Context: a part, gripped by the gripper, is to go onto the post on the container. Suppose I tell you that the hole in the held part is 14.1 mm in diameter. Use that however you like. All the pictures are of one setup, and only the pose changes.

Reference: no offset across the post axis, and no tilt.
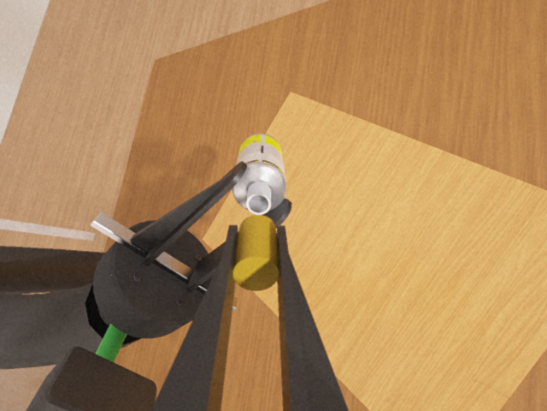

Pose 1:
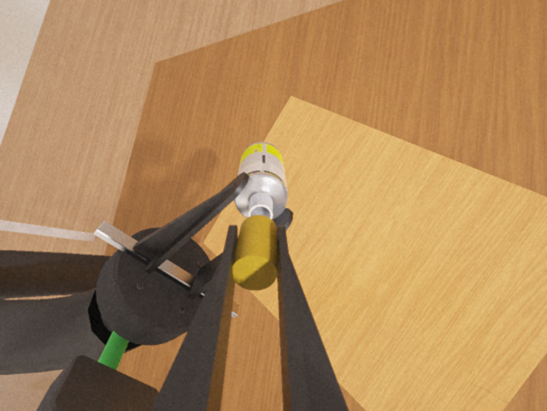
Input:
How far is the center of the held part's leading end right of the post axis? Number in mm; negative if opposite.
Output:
-1
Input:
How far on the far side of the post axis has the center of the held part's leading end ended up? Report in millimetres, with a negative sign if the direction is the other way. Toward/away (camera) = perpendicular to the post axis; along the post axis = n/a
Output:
-6
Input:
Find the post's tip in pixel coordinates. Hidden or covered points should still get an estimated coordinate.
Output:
(260, 215)
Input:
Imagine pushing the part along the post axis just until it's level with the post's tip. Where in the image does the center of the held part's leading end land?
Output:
(259, 205)

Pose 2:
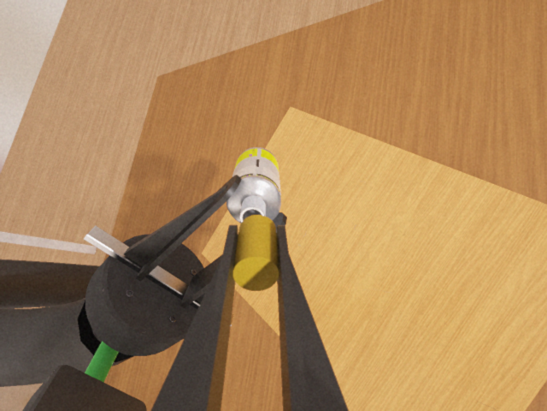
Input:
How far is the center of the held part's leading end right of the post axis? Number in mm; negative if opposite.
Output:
3
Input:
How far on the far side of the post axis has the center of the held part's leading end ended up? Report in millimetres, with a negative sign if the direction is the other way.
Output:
-5
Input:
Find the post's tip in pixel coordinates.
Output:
(252, 218)
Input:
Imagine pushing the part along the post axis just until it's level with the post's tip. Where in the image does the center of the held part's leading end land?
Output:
(258, 210)

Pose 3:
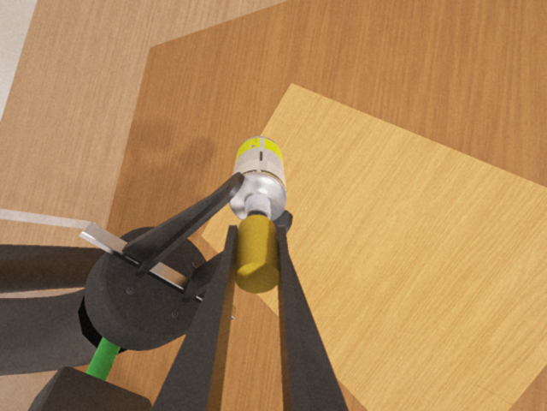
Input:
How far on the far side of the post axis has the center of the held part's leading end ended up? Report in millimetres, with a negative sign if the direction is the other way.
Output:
-2
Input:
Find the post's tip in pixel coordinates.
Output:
(257, 219)
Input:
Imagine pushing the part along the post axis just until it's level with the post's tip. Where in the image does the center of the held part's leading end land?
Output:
(257, 216)

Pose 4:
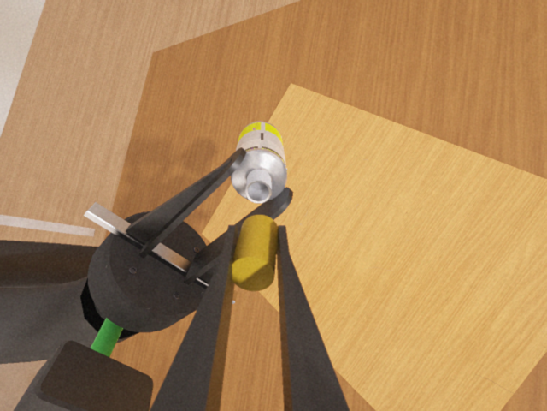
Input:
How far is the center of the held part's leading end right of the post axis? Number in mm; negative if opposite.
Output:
1
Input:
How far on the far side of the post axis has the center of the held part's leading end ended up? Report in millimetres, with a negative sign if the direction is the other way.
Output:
9
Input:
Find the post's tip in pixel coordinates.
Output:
(258, 192)
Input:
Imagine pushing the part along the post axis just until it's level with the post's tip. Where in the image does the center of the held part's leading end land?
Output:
(260, 206)

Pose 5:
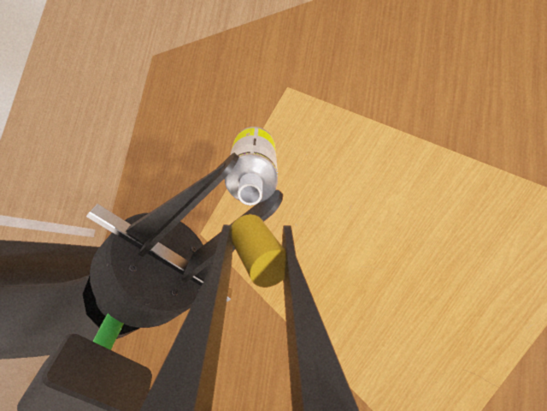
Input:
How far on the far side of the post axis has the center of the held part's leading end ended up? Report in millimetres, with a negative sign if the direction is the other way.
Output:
2
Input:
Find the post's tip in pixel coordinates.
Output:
(249, 194)
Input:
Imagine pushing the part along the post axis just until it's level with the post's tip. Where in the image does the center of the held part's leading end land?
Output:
(249, 198)

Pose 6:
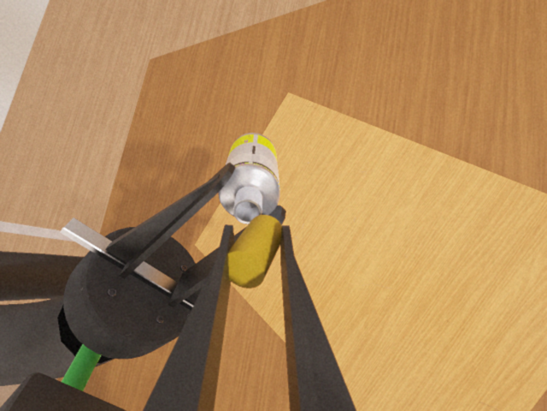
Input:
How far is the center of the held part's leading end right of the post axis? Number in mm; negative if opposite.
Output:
9
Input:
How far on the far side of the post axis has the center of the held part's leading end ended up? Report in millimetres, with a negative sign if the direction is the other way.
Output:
7
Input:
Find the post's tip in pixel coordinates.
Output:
(247, 212)
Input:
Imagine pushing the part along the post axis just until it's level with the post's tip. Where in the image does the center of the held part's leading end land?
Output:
(266, 225)

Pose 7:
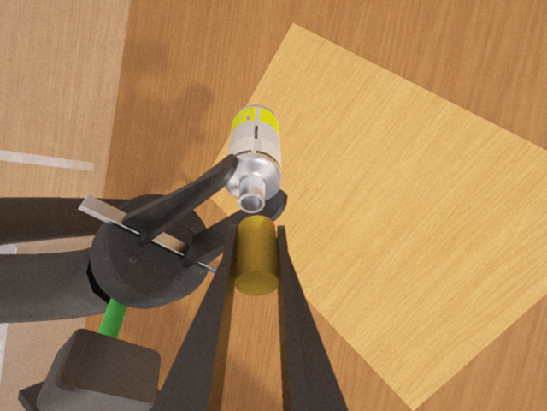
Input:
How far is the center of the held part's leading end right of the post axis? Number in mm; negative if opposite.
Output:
3
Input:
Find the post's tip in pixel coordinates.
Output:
(251, 203)
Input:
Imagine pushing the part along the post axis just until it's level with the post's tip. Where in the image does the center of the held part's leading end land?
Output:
(257, 203)
